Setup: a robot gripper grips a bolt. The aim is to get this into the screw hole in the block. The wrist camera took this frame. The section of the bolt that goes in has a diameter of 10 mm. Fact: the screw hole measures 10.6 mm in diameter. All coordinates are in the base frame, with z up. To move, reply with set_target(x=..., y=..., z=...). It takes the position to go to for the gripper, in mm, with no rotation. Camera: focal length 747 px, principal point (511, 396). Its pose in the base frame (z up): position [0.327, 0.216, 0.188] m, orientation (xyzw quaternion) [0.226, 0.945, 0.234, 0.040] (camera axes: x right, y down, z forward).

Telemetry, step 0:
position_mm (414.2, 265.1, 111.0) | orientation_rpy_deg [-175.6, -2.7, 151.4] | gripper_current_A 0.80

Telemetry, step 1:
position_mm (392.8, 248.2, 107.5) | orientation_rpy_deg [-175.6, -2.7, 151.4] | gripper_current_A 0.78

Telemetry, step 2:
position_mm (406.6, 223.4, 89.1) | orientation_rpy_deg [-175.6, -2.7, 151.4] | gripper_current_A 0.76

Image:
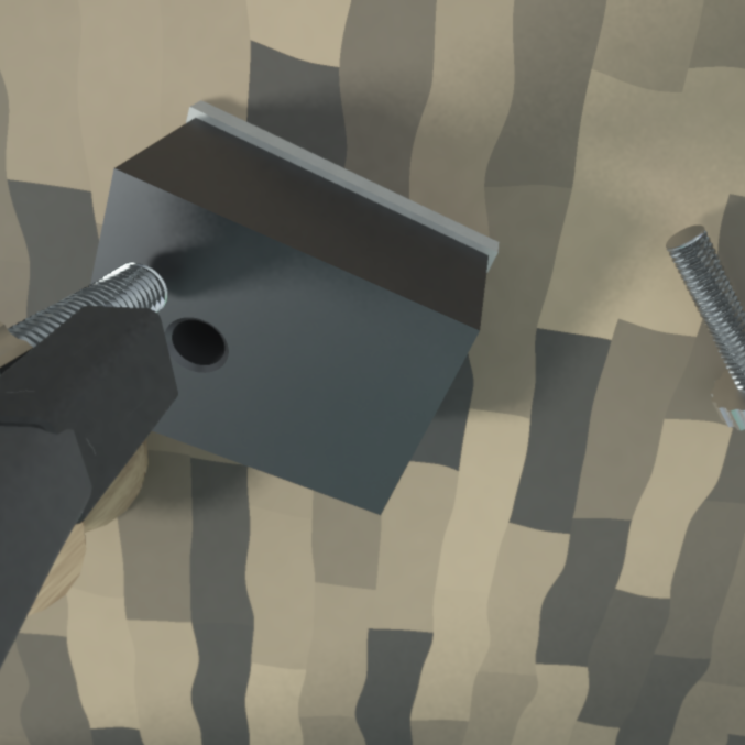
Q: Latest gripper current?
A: 0.76 A
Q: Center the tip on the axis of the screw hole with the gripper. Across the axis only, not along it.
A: set_target(x=408.9, y=238.6, z=87.9)
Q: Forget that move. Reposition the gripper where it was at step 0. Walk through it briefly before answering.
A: Now at (406.6, 223.4, 89.1)
Move by (7.6, 41.7, 21.9)
x: 406.6 + 7.6 = 414.2
y: 223.4 + 41.7 = 265.1
z: 89.1 + 21.9 = 111.0
=> set_target(x=414.2, y=265.1, z=111.0)
